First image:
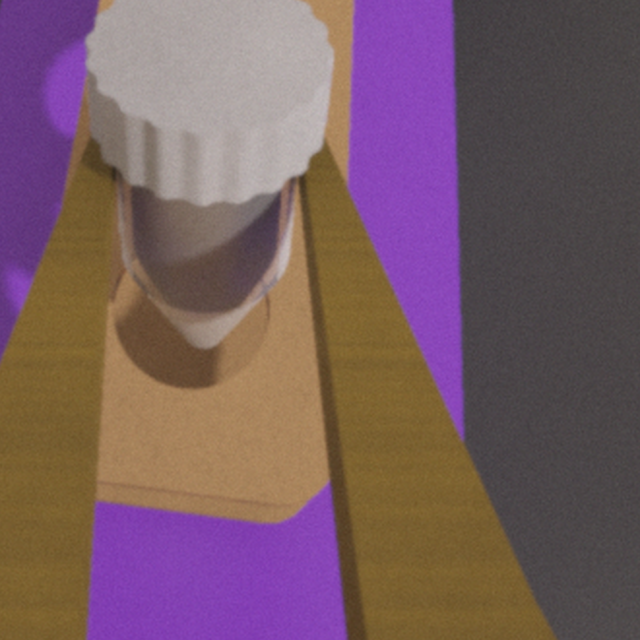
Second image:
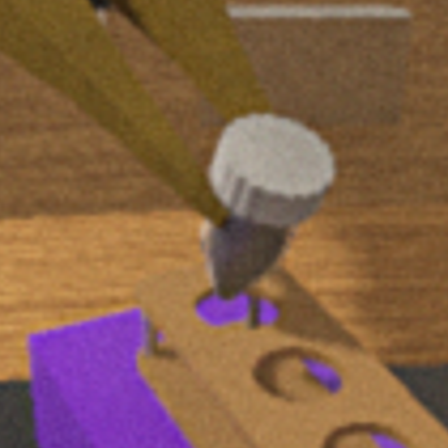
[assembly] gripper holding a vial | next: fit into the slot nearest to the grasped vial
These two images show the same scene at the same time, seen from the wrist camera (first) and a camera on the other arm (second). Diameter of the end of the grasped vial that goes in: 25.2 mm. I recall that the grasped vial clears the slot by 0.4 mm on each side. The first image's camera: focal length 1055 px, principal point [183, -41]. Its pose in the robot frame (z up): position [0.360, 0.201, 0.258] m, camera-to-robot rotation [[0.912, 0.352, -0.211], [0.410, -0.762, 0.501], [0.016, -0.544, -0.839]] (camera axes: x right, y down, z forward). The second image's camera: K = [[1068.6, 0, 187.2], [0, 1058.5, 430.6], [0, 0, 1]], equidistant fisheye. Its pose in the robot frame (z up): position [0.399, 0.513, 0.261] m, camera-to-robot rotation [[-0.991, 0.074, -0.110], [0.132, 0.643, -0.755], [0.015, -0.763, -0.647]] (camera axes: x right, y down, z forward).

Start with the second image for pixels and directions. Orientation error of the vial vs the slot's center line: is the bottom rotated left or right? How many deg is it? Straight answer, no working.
12 degrees left

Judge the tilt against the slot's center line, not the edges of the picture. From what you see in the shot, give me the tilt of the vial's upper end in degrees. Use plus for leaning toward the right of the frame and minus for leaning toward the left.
12°

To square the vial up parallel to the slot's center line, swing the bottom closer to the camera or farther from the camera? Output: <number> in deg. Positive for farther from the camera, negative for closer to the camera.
-17

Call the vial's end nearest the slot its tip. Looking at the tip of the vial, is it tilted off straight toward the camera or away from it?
Away

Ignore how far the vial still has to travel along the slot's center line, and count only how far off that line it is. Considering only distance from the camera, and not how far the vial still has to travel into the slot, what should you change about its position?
Move it closer to the camera

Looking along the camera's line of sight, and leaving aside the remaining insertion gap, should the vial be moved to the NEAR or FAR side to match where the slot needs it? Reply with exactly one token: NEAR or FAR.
NEAR
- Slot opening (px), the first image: [191, 305]
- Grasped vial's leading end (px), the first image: [203, 331]
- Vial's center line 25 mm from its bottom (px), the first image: [205, 229]
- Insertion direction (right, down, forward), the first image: [-0.02, 0.54, 0.84]
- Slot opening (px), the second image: [237, 306]
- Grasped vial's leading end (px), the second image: [223, 294]
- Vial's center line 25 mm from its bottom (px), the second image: [244, 241]
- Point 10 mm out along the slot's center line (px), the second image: [238, 278]
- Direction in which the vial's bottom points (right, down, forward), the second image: [-0.21, 0.52, 0.83]
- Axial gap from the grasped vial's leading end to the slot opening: 2.2 mm
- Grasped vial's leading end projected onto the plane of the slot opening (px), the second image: [223, 300]
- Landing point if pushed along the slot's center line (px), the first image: [203, 334]

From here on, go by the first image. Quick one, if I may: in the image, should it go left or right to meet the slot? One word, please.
left
